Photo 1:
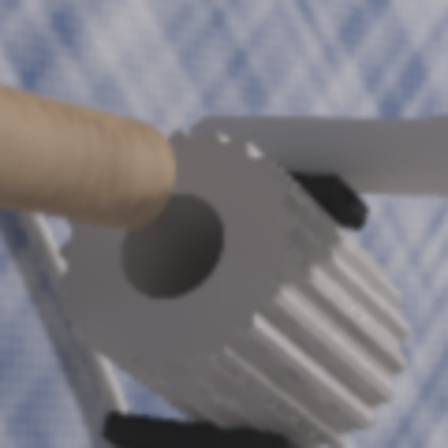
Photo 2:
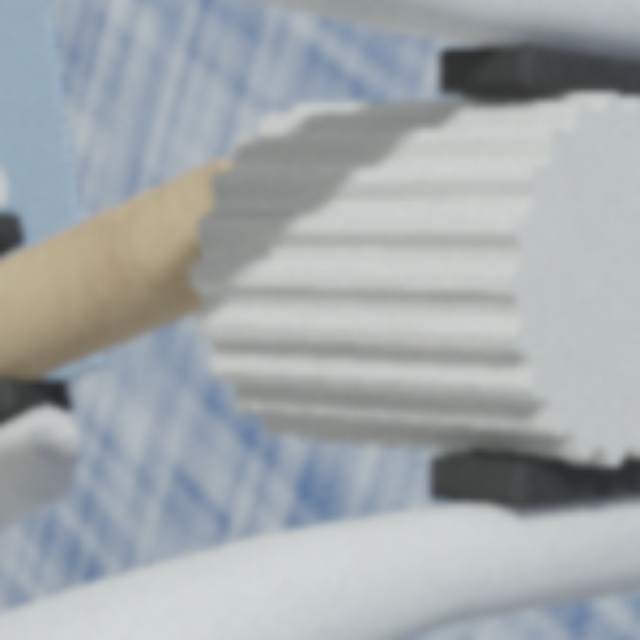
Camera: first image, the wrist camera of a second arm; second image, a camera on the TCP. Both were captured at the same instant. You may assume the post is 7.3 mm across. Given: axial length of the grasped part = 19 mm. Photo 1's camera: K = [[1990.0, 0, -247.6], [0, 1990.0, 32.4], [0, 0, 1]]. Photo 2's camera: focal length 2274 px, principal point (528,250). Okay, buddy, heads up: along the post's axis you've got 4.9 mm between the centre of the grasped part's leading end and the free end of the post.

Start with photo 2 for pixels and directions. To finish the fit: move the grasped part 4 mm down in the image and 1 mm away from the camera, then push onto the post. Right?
Not yet. That move goes the wrong way. Tilt the grasped part's tail end 17° up in the image, pivoting on its leading end. Move the grasped part 4 mm up in the image and 1 mm away from the camera. Then slide it straight on.

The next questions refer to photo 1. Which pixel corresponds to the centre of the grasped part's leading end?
(171,246)

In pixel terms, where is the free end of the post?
(128,174)

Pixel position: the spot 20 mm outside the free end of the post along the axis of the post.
(295,212)

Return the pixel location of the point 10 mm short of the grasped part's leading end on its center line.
(237,300)

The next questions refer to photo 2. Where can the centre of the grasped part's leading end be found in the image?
(309,272)

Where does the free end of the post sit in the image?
(238,223)

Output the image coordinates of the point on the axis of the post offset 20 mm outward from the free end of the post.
(504,106)

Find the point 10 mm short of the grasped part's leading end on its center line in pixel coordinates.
(462,275)

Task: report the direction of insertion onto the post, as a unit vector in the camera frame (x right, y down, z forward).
[-0.72, 0.27, 0.64]

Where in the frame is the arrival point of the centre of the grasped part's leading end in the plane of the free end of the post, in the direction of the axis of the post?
(248,297)

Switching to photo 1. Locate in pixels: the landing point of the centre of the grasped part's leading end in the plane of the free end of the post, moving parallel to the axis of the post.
(127,237)

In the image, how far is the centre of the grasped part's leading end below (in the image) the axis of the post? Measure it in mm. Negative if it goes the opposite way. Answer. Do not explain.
+4

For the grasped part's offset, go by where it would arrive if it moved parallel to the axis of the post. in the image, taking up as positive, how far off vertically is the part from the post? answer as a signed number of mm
-4 mm
